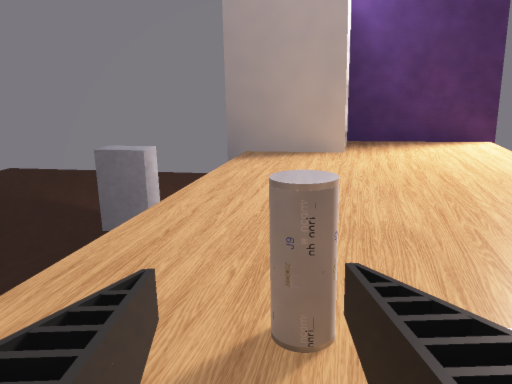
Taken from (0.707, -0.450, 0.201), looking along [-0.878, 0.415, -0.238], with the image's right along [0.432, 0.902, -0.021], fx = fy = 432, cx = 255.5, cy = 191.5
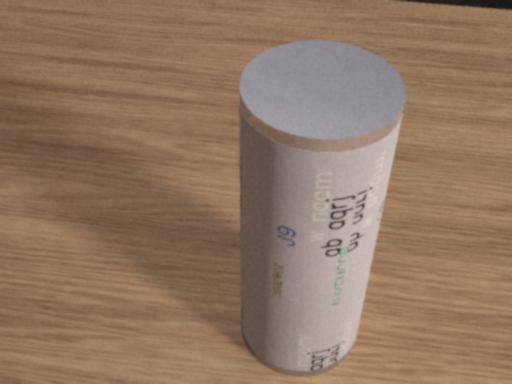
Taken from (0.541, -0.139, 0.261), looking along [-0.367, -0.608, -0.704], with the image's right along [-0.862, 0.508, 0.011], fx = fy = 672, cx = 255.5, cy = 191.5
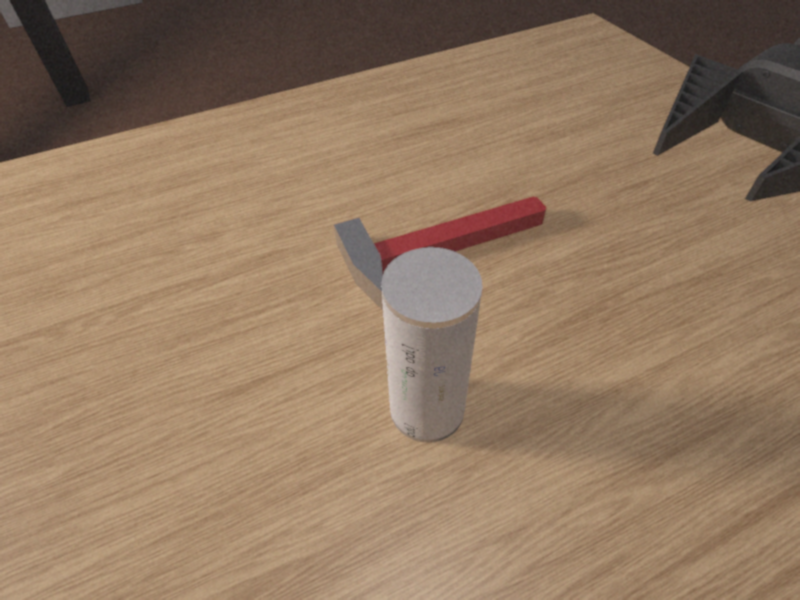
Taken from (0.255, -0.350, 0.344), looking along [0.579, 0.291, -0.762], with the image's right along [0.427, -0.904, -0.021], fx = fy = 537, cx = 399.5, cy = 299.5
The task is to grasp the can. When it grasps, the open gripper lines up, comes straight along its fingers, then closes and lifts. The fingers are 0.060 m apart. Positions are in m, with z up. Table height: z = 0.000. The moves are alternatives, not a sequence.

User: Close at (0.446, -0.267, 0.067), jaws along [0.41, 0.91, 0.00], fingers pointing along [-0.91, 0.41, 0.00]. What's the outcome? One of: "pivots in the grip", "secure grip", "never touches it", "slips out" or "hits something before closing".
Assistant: hits something before closing

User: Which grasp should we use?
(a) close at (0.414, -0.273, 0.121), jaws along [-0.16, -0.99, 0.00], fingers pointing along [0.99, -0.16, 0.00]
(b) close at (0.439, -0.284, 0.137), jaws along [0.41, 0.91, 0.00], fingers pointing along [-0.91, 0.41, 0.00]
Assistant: (b)

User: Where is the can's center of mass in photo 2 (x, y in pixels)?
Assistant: (308, 226)

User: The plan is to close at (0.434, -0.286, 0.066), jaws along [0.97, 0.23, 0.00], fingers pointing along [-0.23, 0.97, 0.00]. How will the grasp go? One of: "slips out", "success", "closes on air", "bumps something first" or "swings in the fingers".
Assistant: success

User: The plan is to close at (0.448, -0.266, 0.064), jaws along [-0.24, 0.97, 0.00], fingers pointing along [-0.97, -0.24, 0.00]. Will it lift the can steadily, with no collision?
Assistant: No

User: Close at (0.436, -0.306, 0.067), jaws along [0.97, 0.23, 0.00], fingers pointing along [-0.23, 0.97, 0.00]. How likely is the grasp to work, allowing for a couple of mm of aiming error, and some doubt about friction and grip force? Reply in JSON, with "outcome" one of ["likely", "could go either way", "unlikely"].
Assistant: {"outcome": "unlikely"}

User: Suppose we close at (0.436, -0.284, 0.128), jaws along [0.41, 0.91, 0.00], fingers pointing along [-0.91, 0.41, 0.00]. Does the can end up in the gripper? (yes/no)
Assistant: yes

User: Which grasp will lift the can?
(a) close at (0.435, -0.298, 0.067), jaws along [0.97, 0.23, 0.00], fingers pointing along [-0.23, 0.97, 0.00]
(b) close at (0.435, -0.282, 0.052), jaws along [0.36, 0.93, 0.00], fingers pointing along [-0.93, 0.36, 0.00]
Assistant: (b)
